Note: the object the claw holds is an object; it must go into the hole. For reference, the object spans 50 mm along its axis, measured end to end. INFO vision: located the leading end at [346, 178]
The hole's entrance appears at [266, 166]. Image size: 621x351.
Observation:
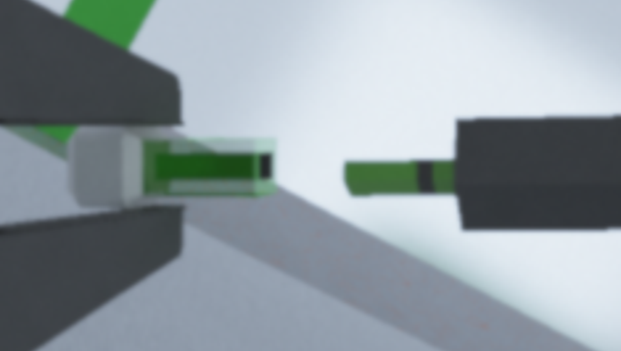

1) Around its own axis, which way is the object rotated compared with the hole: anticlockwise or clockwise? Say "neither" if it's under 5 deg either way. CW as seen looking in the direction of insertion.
clockwise
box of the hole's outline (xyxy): [259, 151, 273, 181]
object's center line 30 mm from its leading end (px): [605, 175]
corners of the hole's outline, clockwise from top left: [259, 152], [273, 151], [273, 178], [259, 181]
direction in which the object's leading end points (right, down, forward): [-0.96, 0.02, 0.29]
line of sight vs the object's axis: 80 deg
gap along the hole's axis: 9.6 mm
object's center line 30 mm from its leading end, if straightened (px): [605, 176]
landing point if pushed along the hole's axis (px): [266, 179]
